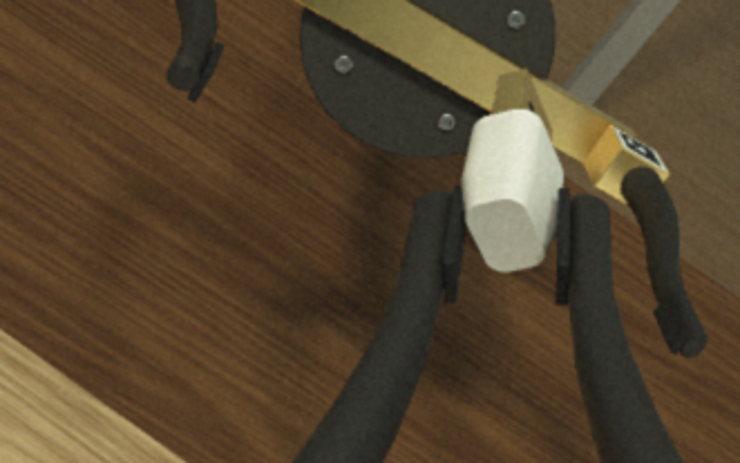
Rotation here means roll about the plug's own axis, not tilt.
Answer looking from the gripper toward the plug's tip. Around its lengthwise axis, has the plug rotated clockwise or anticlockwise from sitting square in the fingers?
Anticlockwise
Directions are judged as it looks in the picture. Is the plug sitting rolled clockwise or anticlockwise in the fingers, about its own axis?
Anticlockwise
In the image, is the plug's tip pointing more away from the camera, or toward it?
Away
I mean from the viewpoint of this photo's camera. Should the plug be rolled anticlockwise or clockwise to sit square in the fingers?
Clockwise
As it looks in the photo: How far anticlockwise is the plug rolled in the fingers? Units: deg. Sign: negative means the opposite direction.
20
